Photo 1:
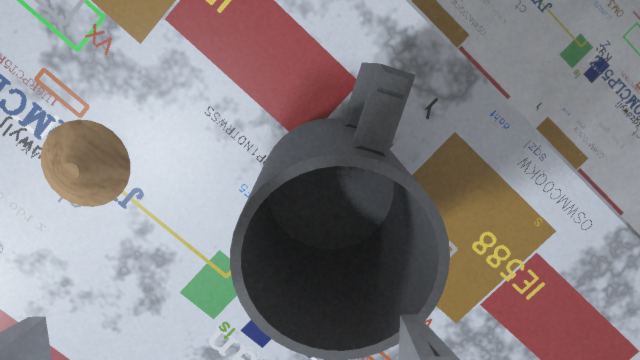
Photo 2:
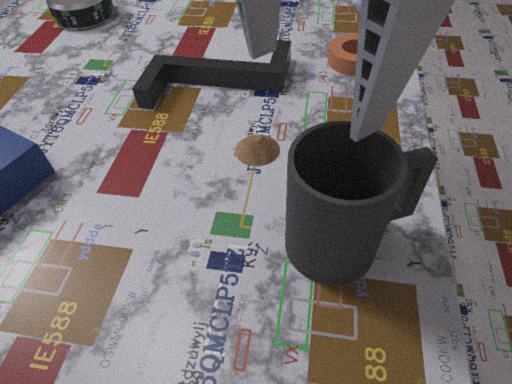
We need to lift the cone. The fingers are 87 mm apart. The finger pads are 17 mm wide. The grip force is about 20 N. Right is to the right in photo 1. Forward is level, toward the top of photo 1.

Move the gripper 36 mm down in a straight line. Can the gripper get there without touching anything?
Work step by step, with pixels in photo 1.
Path of the gripper's tip: (225, 346) to (245, 282)
Height above the table: 130 mm to 93 mm
Nothing is in the way.
Answer: Yes.
